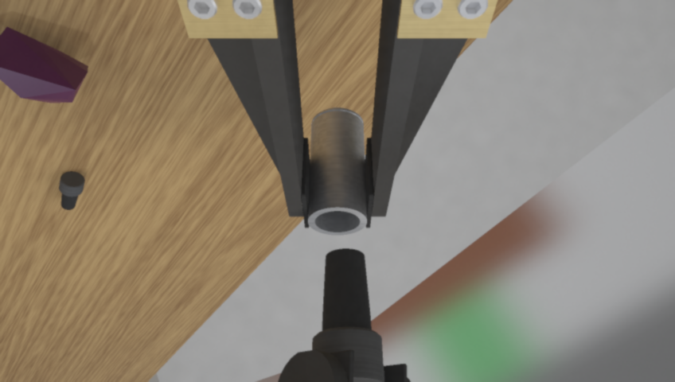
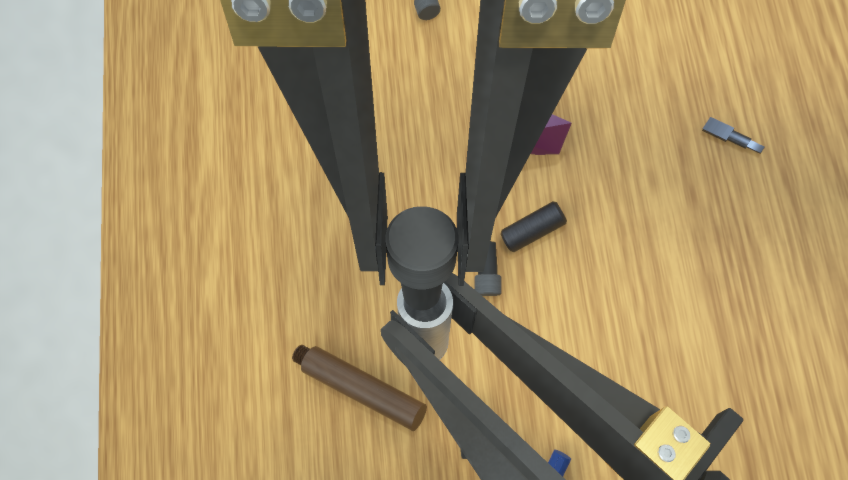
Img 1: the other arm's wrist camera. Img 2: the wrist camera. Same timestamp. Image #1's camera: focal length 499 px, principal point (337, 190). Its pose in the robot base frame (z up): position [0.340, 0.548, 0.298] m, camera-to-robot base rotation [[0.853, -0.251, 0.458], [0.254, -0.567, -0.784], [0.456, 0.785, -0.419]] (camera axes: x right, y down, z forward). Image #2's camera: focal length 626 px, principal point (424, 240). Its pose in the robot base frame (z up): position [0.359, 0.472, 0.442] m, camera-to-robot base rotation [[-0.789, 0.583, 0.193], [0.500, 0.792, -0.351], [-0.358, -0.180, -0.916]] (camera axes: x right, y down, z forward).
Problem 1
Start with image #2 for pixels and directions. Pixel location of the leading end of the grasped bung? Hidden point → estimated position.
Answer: (421, 292)

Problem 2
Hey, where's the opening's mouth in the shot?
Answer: (424, 301)

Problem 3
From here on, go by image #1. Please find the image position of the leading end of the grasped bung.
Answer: (345, 256)

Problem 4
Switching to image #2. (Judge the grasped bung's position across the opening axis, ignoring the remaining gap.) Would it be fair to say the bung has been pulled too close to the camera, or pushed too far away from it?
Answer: pulled

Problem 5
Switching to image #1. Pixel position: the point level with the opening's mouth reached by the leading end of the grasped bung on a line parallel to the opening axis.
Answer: (344, 220)

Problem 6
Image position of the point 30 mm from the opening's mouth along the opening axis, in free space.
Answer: (337, 309)

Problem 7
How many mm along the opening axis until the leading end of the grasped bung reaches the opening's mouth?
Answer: 13.0 mm

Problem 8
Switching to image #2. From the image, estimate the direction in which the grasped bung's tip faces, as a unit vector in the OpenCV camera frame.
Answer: [-0.01, 0.46, 0.89]

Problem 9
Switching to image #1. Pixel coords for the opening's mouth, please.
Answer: (337, 222)

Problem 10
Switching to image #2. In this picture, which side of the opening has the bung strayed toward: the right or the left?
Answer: It has strayed toward the left.

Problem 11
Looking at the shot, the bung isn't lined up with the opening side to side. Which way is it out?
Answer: Left

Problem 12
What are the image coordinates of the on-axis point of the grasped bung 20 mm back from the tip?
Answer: (421, 266)

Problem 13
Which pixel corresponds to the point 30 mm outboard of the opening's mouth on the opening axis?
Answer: (425, 263)

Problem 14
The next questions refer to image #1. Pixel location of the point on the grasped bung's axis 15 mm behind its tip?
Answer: (346, 302)

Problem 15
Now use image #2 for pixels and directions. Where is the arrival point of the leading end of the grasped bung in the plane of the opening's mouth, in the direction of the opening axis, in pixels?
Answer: (421, 307)

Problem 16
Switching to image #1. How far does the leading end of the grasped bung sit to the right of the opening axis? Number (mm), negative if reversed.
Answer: 2.4

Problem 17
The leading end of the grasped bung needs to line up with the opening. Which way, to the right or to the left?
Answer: left
